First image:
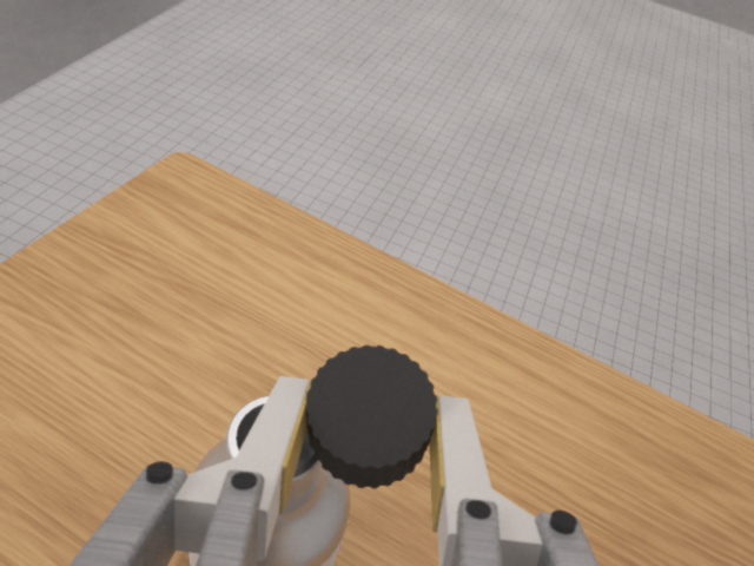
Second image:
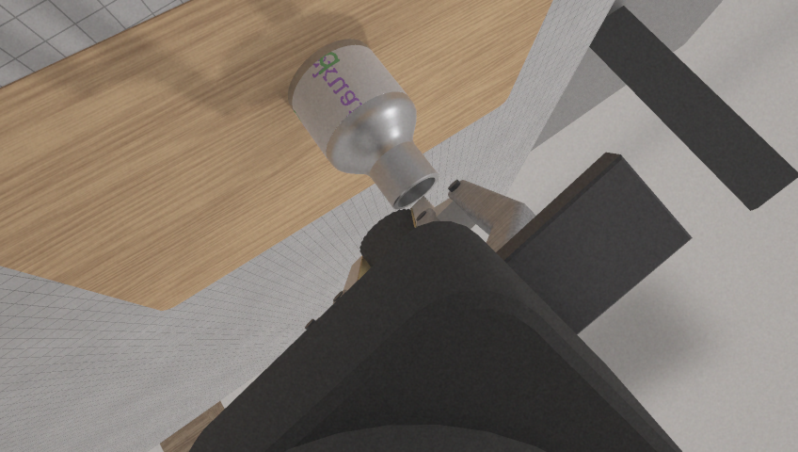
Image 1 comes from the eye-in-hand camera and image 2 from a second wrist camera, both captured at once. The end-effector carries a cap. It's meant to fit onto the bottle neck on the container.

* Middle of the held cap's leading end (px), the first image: (369, 427)
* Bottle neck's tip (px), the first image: (277, 436)
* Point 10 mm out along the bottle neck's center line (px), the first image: (280, 414)
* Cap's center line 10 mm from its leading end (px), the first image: (371, 411)
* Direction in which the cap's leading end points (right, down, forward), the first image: [-0.06, 0.56, 0.83]
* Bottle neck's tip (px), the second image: (416, 192)
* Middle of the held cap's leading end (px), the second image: (387, 233)
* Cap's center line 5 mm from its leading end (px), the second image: (394, 241)
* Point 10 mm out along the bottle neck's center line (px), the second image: (430, 210)
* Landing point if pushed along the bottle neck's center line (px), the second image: (381, 224)
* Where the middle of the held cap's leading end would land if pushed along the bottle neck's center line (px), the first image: (365, 438)
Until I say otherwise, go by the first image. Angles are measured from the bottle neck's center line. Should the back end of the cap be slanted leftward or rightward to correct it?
It should be slanted rightward.
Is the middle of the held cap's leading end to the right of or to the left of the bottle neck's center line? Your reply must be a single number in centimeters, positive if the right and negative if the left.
2.15
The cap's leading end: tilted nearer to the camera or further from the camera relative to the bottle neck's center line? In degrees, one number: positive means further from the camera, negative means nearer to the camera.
10.3
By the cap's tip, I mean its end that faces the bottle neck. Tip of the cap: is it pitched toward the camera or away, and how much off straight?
Away, 10.3°
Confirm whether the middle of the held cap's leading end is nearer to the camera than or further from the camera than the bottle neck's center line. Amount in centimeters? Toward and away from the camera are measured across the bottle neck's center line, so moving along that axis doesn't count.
0.43 cm further
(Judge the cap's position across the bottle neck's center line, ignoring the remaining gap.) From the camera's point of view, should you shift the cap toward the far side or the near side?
The near side
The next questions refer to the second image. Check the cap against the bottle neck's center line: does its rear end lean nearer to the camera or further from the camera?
Nearer
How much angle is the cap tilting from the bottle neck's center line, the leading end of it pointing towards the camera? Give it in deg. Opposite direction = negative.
-10.9
